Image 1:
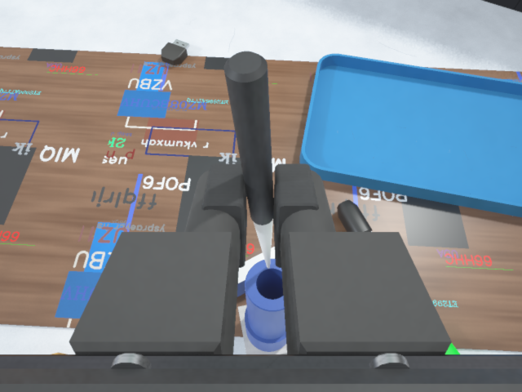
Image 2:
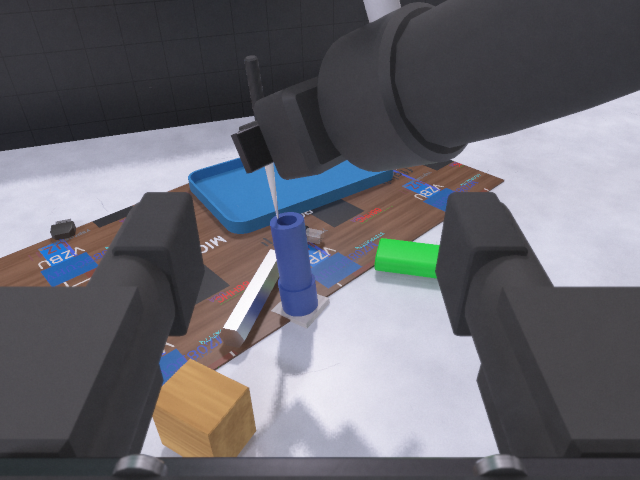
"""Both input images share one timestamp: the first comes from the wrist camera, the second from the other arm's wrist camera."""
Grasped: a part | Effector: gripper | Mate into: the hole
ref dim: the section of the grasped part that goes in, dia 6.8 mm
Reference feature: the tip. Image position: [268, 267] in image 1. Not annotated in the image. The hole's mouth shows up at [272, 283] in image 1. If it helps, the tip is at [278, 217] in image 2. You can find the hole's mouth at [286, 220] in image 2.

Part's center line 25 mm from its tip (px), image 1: [266, 246]
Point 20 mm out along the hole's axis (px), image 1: [273, 265]
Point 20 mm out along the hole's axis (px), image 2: [282, 194]
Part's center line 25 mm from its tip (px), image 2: [272, 187]
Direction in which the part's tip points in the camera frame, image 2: [0.09, 0.78, 0.61]
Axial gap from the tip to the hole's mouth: 0 mm
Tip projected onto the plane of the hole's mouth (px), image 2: [278, 218]
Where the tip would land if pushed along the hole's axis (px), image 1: [268, 267]
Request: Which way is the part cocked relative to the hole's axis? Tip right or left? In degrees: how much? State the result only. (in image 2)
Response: 0 deg
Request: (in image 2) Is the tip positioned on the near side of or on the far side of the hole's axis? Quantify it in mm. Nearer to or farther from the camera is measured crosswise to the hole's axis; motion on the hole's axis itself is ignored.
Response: Far side, 5 mm
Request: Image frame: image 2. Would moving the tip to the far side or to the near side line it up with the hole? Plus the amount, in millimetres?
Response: Near side, 5 mm
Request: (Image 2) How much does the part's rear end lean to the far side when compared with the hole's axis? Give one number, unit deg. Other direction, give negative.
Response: -5
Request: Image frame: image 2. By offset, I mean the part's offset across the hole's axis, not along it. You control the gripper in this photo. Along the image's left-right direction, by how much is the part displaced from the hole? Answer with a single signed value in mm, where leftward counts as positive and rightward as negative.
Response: +6 mm
